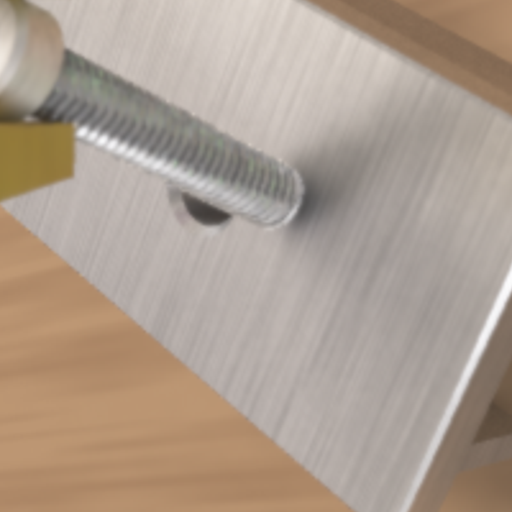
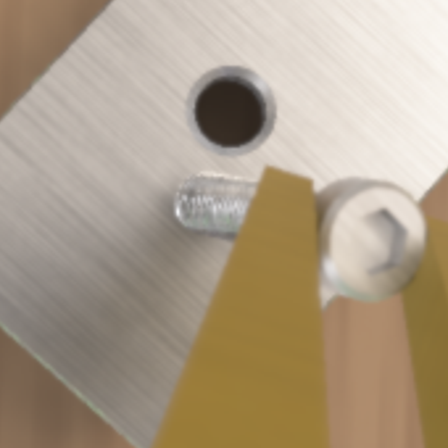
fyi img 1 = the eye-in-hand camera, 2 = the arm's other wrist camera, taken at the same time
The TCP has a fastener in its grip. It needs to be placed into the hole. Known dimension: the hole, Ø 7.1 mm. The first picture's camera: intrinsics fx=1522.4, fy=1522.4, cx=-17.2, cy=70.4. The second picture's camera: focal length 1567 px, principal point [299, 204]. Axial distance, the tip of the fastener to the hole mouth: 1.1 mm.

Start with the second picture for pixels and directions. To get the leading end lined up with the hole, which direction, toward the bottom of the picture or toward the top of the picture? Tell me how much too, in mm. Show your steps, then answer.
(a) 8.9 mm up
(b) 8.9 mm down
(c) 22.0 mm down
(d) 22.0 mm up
Leading end at [202, 202], hole at [231, 110]
Gap along the axis ≈ 1.1 mm
Pushed straight in, it lands at [202, 202]
Its miss has a component of 92.0 px toward the bottom of the picture
Scale that way ≈ 10.28 px/mm
Offset = 92.0 / 10.28 = 8.9 mm
=> a

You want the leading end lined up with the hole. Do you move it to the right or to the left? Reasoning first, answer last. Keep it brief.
Leading end at [202, 202], hole at [231, 110]
Gap along the axis ≈ 1.1 mm
Pushed straight in, it lands at [202, 202]
Its miss has a component of 29.0 px to the left
Scale that way ≈ 10.29 px/mm
Offset = 29.0 / 10.29 = 2.8 mm
=> right

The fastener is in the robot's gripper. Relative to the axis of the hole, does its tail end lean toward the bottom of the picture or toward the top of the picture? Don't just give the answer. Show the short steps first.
Leading end at [202, 202]
30 mm back along its center line: [342, 233]
If it were straight, that would be at [222, 187]
The difference has a component of 45.0 px toward the bottom of the picture
At about 12.8 px/mm, that's 45.0 / 12.8 = 3.5 mm
Its tail end leans asin(3.5 / 30) = 7° that way, so its leading end points toward the top of the picture
=> down

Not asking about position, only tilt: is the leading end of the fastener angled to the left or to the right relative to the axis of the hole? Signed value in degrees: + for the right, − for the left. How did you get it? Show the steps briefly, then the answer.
Leading end at [202, 202]
30 mm back along its center line: [342, 233]
If it were straight, that would be at [222, 187]
The difference has a component of 122.1 px to the right
At about 12.74 px/mm, that's 122.1 / 12.74 = 9.6 mm
Its tail end leans asin(9.6 / 30) = 19° that way, so its leading end points to the left
=> -19
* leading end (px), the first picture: [275, 197]
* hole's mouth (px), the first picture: [202, 187]
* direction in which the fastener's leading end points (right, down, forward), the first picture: [0.71, 0.35, 0.61]
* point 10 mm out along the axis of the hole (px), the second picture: [238, 100]
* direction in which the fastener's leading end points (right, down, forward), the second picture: [-0.42, -0.08, 0.90]
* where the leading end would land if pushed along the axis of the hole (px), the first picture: [284, 196]

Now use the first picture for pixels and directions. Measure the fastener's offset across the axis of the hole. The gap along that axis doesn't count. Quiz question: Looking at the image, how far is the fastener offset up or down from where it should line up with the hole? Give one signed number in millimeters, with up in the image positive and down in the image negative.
-1.2 mm

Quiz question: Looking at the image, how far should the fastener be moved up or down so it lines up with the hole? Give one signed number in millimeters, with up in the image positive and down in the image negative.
+1.2 mm
